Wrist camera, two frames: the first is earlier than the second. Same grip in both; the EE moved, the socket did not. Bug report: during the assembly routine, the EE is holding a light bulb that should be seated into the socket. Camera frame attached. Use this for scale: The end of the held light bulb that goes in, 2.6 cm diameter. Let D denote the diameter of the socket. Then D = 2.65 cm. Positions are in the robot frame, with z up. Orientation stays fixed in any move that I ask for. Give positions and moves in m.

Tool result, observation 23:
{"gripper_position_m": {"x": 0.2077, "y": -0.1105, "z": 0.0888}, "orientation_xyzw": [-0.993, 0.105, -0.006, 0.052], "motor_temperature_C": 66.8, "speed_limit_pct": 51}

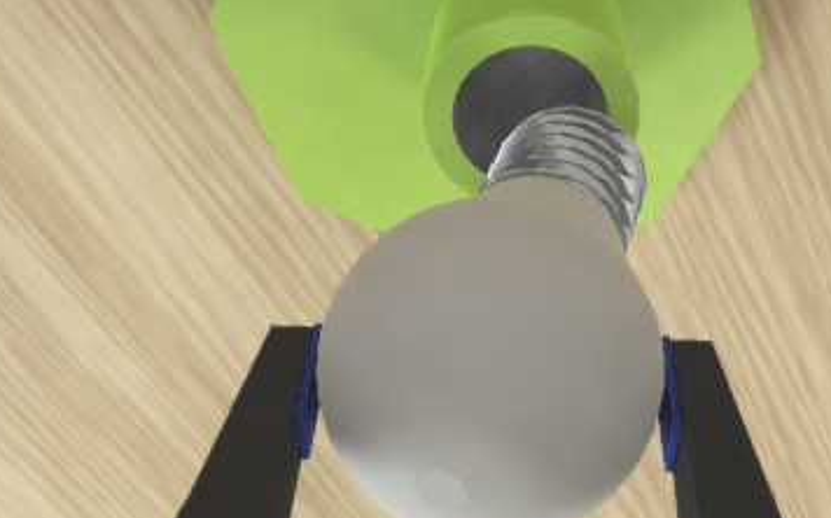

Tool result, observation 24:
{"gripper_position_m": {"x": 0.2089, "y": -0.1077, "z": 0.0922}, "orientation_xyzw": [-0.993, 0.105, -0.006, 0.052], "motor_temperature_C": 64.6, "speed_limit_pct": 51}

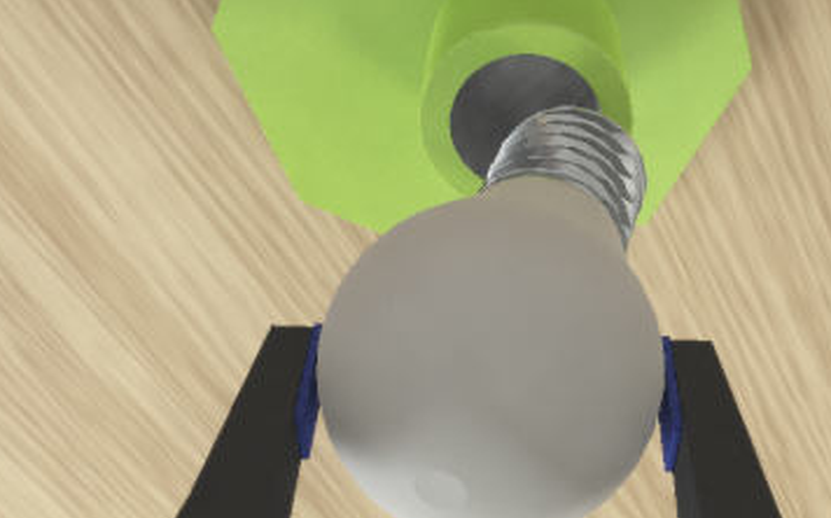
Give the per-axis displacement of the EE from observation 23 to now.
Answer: {"x": 0.0012, "y": 0.0028, "z": 0.0034}

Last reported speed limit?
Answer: 51%
